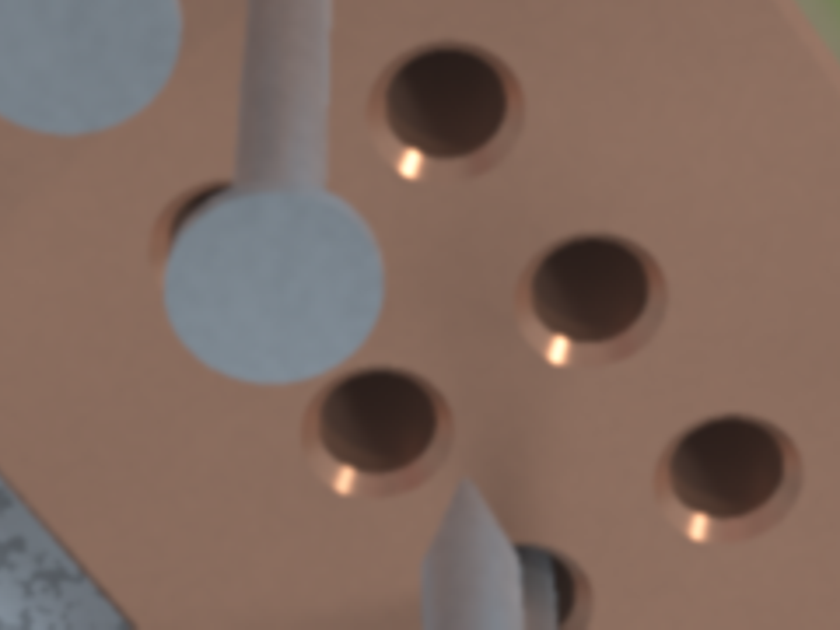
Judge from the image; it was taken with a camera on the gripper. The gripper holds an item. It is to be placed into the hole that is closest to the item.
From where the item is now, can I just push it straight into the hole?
Yes. It's lined up and straight, so guide it straight in.

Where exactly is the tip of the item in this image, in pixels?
(465, 483)

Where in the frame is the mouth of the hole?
(446, 112)

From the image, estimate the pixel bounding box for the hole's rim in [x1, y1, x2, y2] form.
[384, 56, 508, 167]

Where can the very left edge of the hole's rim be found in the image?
(384, 116)

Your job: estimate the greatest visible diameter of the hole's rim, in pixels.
124 px

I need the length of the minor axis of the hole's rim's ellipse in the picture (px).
110 px

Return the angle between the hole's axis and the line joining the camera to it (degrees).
28.0 deg

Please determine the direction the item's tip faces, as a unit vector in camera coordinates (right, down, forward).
[-0.09, -0.31, 0.95]

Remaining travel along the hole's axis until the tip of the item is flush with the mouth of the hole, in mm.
34.2 mm

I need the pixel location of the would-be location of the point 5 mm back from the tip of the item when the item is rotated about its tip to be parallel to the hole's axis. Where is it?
(469, 552)

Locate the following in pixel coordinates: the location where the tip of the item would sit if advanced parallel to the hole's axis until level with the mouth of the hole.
(446, 114)
